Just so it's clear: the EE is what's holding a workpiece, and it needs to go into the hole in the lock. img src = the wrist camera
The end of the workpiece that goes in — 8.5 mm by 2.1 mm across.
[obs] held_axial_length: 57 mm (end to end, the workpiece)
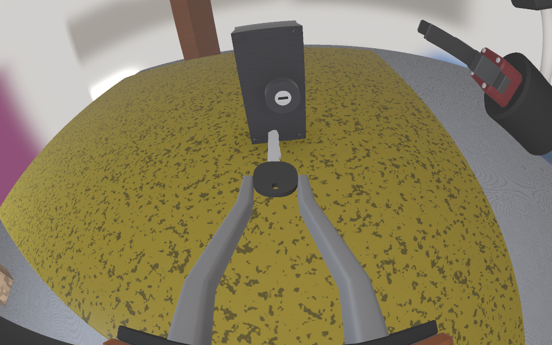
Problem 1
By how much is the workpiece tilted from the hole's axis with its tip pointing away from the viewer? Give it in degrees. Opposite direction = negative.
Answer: 1

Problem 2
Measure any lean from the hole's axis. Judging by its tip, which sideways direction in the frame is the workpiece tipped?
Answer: Right

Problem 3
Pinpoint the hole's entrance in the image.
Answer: (283, 98)

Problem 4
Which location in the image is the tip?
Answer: (274, 131)

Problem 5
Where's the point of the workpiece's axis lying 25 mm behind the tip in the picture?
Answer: (275, 154)

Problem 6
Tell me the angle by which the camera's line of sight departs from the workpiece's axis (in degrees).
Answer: 33

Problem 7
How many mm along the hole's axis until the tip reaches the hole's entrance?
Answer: 50.4 mm

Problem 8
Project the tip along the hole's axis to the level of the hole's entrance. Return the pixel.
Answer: (271, 100)

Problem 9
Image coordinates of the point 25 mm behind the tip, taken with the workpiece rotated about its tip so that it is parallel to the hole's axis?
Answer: (277, 154)
